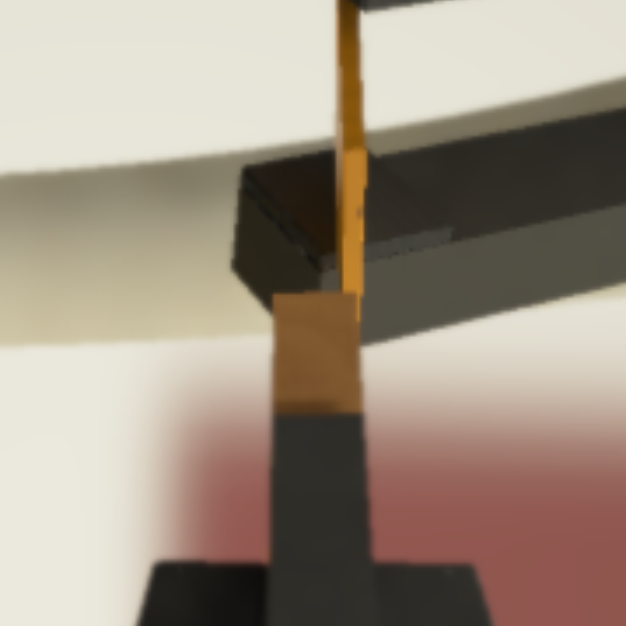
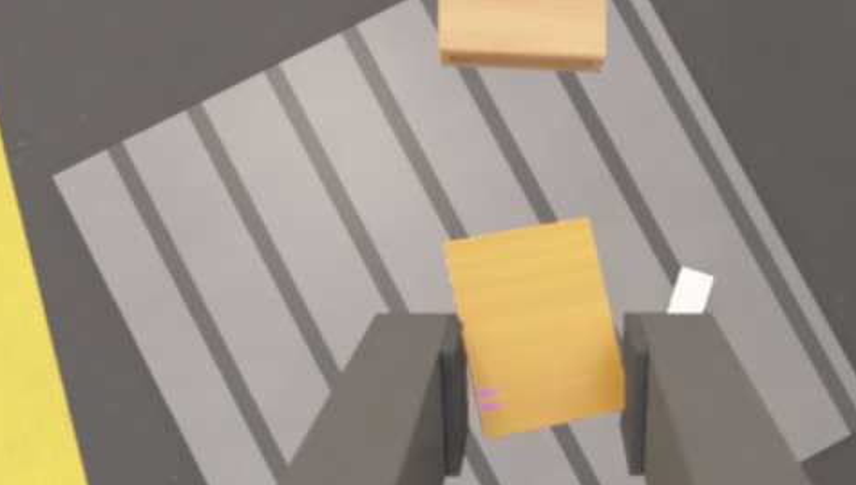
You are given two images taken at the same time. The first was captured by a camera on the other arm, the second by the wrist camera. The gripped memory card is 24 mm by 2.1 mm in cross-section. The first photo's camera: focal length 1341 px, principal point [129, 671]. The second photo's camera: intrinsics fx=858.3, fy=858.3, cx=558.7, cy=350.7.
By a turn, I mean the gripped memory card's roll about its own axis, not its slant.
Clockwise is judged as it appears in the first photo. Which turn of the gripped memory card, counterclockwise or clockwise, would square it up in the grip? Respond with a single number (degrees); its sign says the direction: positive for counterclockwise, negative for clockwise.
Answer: -8
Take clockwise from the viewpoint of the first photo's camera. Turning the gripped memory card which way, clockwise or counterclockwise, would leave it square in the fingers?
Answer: clockwise
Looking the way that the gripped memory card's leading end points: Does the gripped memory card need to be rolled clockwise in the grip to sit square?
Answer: no
